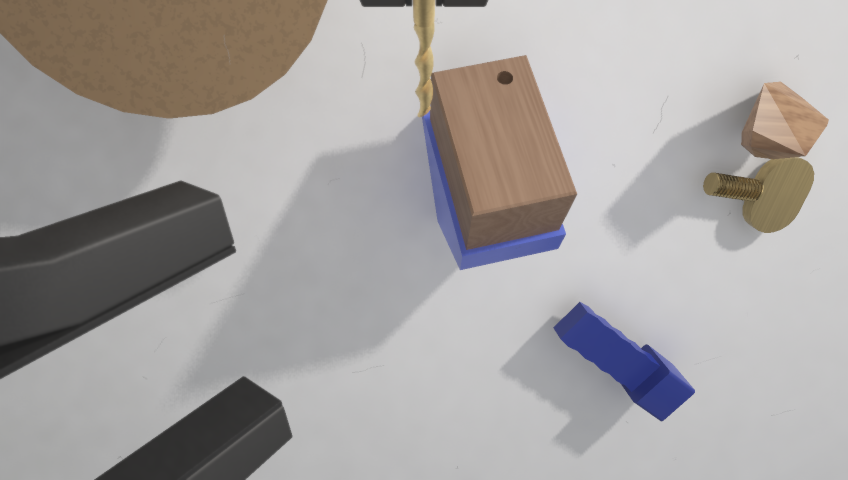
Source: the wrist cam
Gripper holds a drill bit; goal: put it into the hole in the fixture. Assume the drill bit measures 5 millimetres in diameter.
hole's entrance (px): [505, 77]
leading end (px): [423, 111]
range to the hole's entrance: 20.4 cm
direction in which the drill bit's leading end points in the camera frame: [0.00, 0.39, 0.92]
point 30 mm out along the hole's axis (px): [518, 8]
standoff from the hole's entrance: 11 mm
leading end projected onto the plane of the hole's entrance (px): [423, 132]

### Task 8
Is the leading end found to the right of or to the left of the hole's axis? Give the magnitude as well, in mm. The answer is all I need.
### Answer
23 mm left

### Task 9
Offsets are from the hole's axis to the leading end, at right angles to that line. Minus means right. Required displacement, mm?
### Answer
-23 mm

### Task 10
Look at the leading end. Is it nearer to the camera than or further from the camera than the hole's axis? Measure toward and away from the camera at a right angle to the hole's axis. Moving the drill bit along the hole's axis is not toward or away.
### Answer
nearer

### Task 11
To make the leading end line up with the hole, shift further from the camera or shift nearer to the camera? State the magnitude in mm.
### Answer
23 mm further

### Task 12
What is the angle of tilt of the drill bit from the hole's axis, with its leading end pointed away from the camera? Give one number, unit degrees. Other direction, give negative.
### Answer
0
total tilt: 0 degrees
